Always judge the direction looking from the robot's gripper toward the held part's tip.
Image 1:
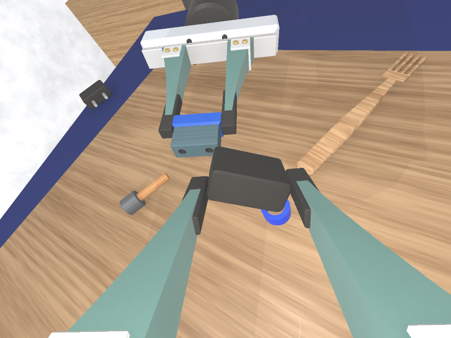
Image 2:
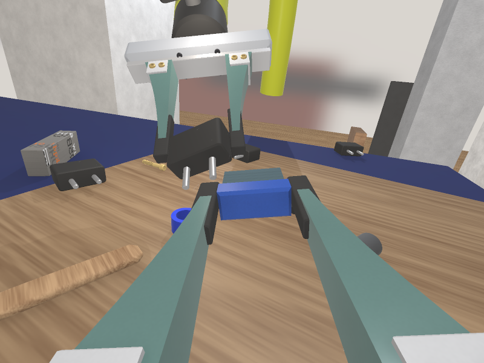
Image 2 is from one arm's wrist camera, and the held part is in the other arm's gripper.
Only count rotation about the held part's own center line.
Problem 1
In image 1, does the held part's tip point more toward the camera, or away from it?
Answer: Away

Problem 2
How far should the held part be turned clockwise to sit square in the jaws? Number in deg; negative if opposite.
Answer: -19

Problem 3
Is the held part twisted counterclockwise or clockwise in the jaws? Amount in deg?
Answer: Clockwise, 19°
